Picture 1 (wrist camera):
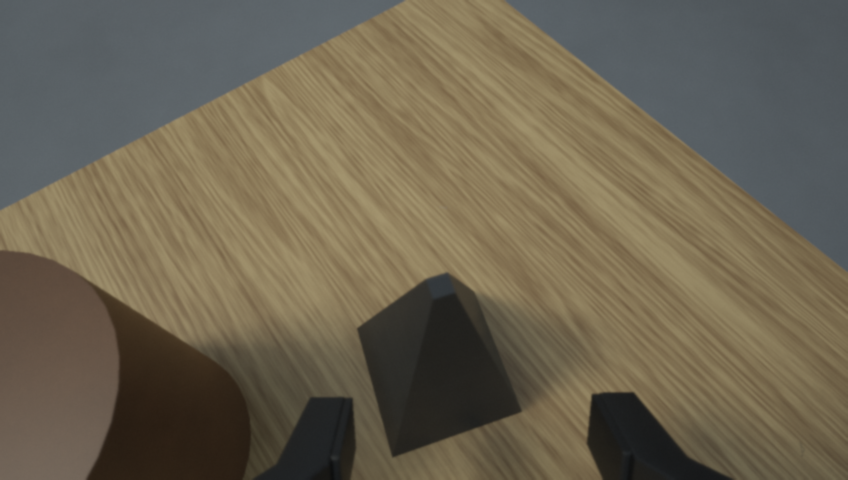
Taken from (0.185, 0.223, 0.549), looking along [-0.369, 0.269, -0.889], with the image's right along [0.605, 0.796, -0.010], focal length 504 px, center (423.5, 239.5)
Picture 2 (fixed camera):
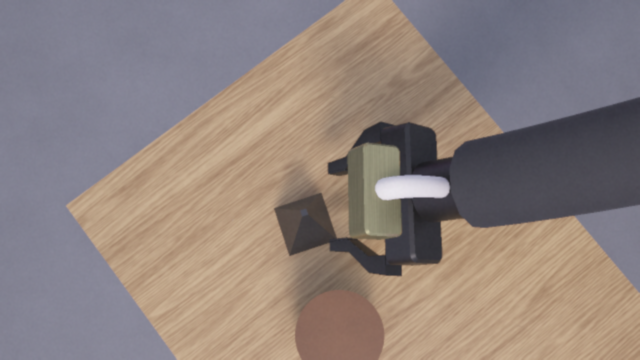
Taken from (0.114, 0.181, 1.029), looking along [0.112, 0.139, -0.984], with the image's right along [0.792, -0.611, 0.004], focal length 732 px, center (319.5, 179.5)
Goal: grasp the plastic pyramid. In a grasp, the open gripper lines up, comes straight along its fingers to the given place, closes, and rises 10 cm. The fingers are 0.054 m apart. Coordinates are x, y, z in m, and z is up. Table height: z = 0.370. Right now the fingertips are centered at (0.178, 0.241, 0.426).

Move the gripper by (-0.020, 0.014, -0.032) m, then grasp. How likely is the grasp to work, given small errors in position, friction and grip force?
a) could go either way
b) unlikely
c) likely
c
